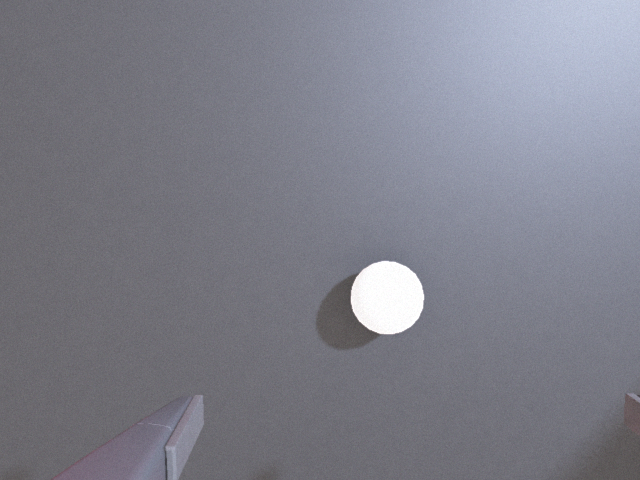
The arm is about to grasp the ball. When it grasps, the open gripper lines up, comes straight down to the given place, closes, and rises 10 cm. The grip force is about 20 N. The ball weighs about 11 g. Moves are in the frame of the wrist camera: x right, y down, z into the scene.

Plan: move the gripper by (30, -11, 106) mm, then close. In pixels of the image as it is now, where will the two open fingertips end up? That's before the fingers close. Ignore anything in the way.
(327, 302) and (545, 302)

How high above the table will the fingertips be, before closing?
19 mm

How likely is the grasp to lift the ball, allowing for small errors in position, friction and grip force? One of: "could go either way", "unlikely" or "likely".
likely

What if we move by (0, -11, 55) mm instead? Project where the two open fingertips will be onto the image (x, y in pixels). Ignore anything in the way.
(241, 323) and (525, 322)

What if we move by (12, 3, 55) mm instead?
(276, 364) and (560, 363)

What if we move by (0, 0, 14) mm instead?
(216, 391) and (591, 390)

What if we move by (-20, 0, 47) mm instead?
(178, 360) and (475, 359)
